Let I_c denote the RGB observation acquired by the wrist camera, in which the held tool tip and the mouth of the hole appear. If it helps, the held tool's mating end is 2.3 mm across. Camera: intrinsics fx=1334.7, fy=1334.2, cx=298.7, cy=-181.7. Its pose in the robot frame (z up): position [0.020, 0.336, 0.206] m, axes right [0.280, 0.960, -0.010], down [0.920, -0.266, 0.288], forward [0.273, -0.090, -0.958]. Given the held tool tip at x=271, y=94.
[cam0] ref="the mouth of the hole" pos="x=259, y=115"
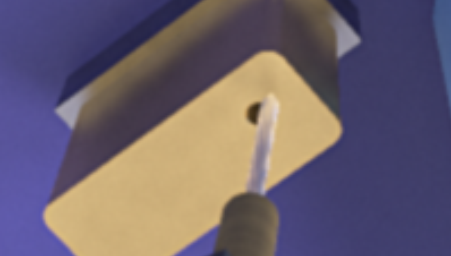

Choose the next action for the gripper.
Swing the held tool's back end 3 deg right and 5 deg away from the camera, pivoting on its tip. Move the held tool 1.5 mm left and 3.3 mm away from the camera. Then push it straight in.
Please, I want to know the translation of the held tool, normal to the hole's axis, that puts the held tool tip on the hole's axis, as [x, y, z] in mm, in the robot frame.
[2.6, -2.6, 0.0]
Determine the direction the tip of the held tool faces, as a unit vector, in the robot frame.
[0.10, 0.01, -1.00]
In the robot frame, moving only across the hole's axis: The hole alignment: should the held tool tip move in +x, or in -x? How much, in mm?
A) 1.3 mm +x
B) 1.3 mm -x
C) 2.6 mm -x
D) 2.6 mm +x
D
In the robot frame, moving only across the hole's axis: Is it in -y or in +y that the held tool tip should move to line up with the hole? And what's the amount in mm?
-y, 2.6 mm
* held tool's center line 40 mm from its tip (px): x=245, y=243
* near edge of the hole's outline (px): x=260, y=103
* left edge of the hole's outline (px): x=245, y=114
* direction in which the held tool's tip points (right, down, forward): [0.05, -0.20, 0.98]
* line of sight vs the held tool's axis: 24 deg
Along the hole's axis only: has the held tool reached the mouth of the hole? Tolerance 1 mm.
yes
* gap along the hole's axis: 0.2 mm
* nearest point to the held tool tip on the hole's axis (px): x=259, y=115
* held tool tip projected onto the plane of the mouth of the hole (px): x=271, y=94
